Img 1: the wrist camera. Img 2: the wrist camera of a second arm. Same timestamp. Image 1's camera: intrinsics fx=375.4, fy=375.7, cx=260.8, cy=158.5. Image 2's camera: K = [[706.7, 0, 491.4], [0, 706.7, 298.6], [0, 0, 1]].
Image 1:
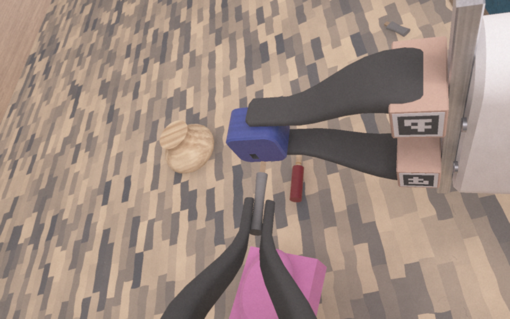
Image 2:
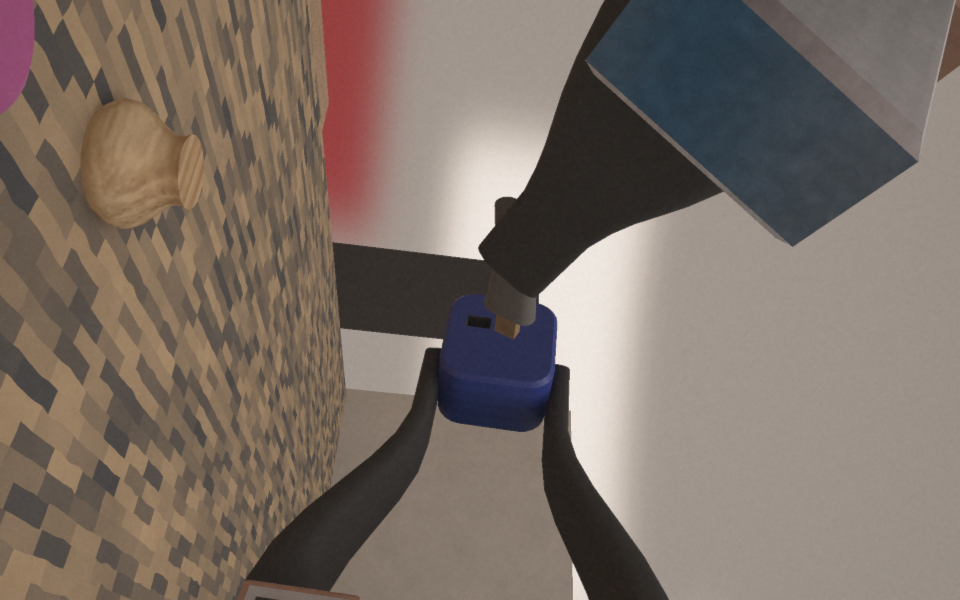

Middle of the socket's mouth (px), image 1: [254, 156]
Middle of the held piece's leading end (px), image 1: [263, 163]
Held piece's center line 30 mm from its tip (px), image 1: [255, 231]
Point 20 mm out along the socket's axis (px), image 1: [248, 197]
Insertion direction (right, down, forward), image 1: [0.13, -0.90, 0.41]
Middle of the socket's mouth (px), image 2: [478, 321]
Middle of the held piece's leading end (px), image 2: [506, 331]
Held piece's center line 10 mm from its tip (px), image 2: [511, 296]
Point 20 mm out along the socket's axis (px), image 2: [486, 250]
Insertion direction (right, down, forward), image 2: [-0.08, 0.70, 0.71]
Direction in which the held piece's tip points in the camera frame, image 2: [-0.08, 0.68, 0.73]
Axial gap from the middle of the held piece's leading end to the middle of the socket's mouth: 6.5 mm
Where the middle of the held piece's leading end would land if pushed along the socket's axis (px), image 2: [503, 352]
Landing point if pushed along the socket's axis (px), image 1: [265, 150]
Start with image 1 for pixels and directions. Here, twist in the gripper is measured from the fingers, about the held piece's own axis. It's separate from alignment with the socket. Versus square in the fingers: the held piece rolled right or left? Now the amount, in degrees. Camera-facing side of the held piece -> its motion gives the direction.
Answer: 0°
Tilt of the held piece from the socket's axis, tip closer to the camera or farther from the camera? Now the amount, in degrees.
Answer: Farther, 1°
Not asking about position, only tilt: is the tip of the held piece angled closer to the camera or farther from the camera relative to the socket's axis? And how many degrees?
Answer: Farther, 1°
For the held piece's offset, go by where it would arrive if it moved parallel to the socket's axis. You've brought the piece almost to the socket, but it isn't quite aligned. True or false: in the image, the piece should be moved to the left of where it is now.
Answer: True
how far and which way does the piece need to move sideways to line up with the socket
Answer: 4.4 mm left
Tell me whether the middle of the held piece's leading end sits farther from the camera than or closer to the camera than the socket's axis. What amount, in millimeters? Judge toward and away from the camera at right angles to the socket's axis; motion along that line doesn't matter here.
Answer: Closer, 8.6 mm
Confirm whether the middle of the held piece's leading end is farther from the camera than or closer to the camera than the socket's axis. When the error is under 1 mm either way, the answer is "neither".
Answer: Closer
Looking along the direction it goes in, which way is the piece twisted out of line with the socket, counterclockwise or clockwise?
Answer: It's twisted 23° clockwise out of line.
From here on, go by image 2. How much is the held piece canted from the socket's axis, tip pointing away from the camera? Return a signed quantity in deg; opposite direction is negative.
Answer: 1
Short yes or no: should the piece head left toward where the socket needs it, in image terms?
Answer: Yes
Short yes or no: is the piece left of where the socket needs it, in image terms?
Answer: No
